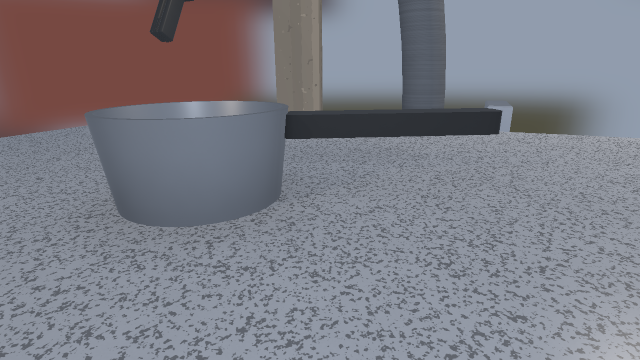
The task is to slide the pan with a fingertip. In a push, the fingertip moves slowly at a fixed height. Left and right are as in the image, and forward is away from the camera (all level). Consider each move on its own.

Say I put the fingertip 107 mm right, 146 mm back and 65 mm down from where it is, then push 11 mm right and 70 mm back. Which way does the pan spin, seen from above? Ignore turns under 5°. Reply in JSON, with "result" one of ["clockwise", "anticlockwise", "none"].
{"result": "none"}

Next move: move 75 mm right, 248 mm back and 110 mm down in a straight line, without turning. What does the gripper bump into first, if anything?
The pan
